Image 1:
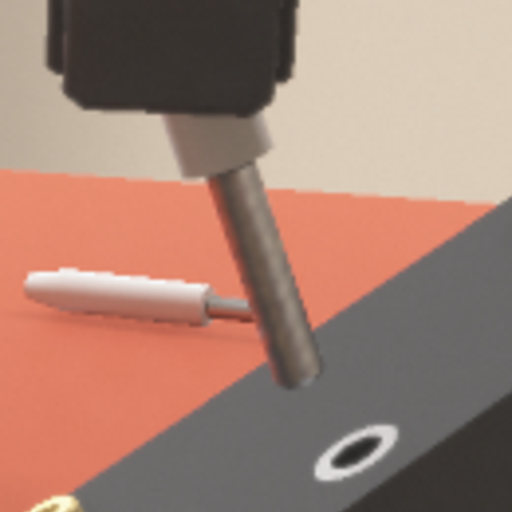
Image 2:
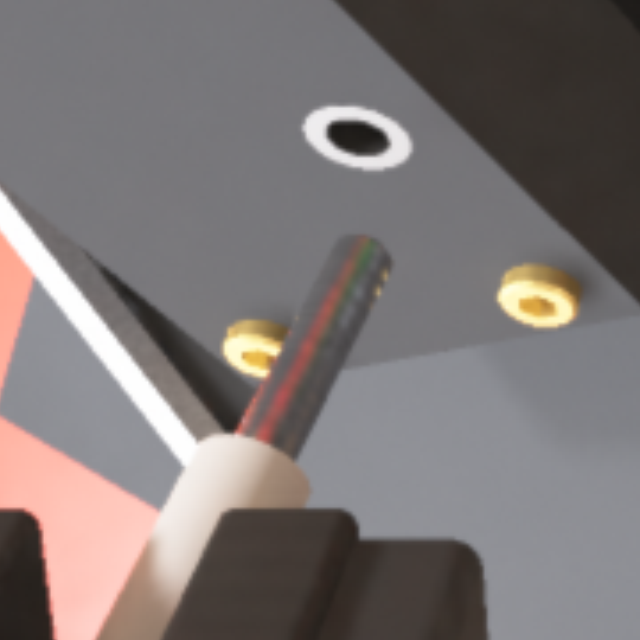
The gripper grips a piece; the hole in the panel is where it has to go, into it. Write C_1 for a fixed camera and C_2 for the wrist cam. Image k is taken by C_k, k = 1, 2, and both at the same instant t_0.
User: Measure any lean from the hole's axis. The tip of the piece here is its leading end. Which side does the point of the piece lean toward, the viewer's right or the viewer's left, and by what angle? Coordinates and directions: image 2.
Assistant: The viewer's right, 9°
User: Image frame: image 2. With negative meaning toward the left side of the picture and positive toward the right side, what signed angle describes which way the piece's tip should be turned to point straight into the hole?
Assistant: -9°
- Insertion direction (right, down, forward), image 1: [0.42, 0.87, 0.25]
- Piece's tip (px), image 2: [366, 249]
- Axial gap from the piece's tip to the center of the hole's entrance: 0.82 cm
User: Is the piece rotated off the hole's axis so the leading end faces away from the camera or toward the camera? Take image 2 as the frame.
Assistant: Away
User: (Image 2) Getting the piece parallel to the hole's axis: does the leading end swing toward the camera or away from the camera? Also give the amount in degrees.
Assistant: Toward, 5 deg
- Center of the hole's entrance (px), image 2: [357, 137]
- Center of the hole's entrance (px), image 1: [356, 452]
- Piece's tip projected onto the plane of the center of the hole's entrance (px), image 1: [349, 469]
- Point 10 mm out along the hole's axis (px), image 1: [299, 345]
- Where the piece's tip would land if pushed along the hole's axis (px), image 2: [396, 145]
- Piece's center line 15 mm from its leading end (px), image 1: [240, 198]
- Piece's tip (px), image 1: [302, 381]
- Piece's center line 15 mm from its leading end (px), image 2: [272, 433]
